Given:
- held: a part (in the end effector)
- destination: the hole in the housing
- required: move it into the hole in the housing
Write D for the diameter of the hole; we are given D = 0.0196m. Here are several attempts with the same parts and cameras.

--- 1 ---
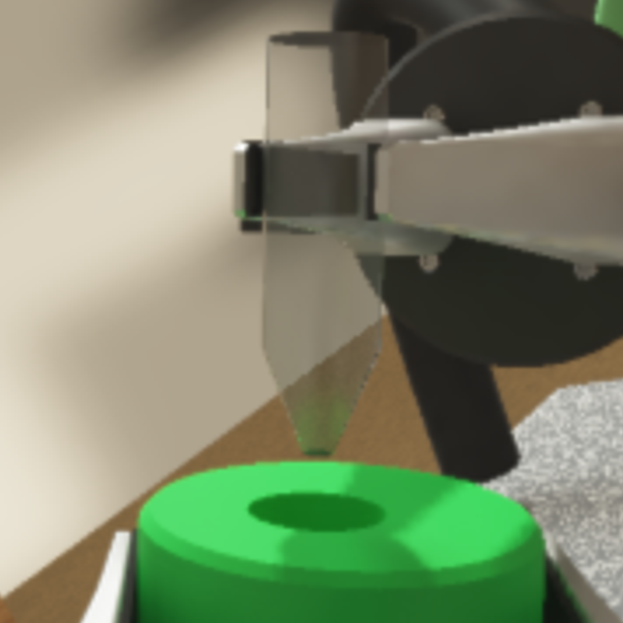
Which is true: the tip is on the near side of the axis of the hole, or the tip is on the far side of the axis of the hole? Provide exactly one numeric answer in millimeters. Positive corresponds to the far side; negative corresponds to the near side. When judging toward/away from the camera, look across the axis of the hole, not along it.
0
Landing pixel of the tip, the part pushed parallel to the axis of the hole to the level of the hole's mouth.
(316, 510)
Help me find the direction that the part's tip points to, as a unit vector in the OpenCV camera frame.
[-0.02, 1.00, 0.05]

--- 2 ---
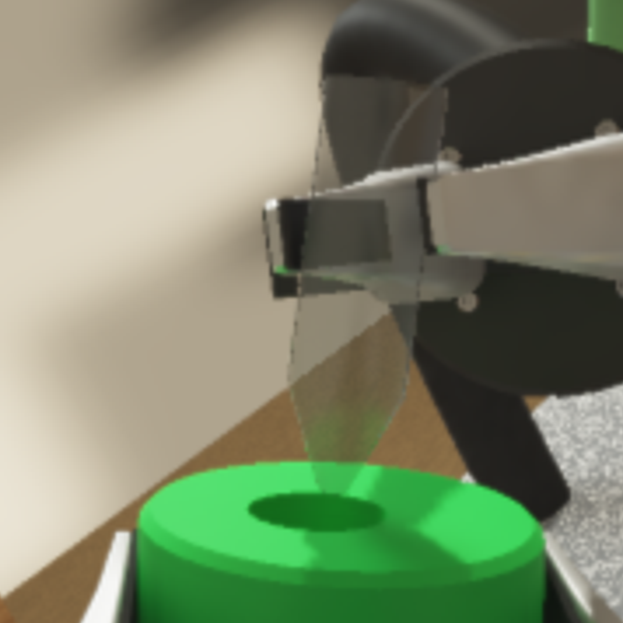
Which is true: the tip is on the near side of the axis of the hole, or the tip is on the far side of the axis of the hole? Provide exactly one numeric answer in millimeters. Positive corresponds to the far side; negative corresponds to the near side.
2
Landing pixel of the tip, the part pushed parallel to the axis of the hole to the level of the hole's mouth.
(331, 508)
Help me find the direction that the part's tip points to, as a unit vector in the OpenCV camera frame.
[-0.12, 0.99, 0.12]

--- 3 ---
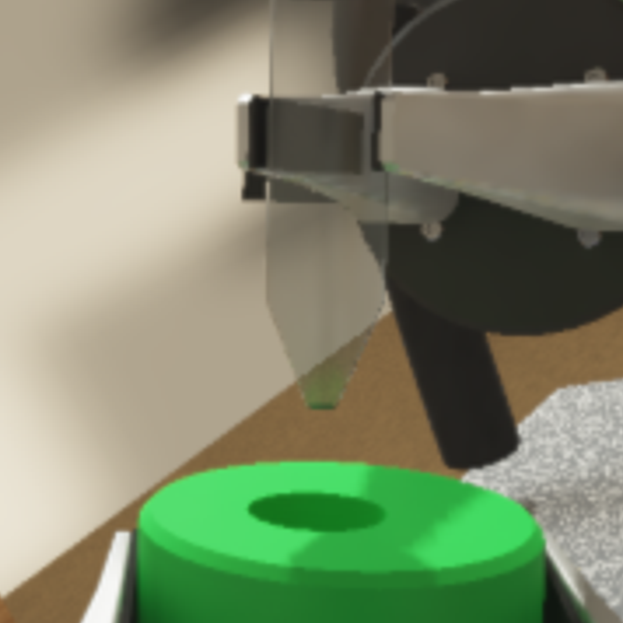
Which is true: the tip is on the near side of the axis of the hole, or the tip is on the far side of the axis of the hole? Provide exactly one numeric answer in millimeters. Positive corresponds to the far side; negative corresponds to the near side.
0
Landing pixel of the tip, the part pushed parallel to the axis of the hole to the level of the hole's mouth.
(319, 511)
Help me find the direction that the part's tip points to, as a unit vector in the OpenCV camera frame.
[-0.02, 1.00, 0.06]

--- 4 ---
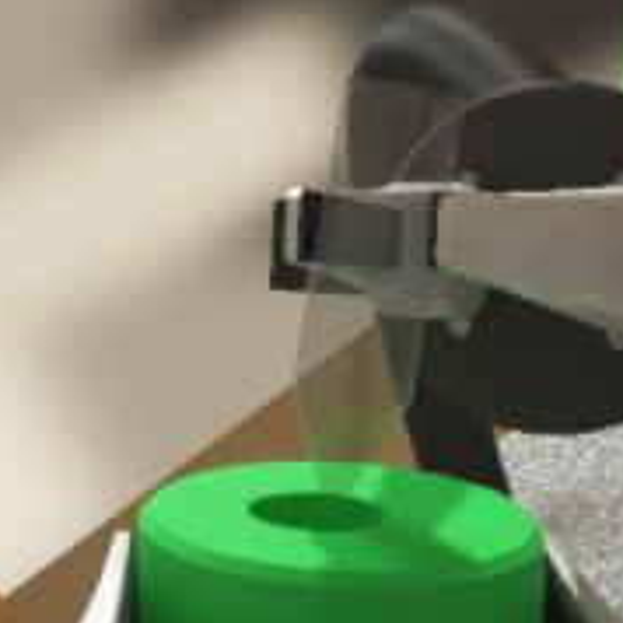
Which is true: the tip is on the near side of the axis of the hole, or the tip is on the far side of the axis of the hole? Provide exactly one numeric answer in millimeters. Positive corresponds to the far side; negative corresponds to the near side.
2
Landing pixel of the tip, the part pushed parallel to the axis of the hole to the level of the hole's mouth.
(332, 507)
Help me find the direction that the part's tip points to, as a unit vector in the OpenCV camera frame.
[-0.16, 0.98, 0.09]
